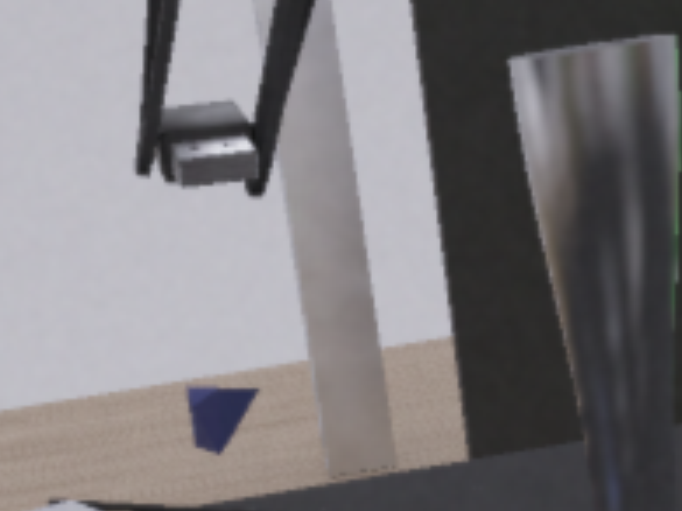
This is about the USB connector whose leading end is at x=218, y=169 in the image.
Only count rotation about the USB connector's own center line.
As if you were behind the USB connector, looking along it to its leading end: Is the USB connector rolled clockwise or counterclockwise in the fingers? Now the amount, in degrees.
17° clockwise
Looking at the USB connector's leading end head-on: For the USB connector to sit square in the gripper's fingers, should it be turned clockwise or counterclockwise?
Clockwise
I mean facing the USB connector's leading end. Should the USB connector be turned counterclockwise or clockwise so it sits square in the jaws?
Clockwise
